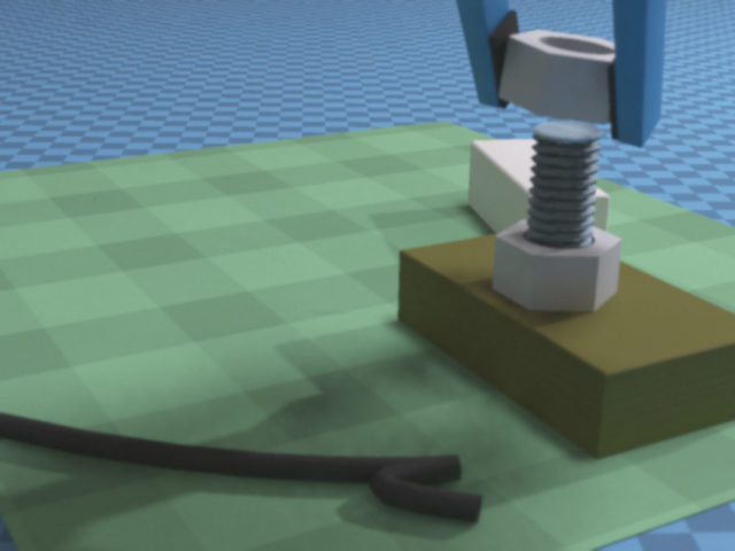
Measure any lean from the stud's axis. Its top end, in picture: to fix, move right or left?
left
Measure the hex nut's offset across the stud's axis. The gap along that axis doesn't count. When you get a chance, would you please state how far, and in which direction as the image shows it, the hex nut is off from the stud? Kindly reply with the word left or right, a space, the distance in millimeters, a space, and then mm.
left 1 mm
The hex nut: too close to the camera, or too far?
Too close
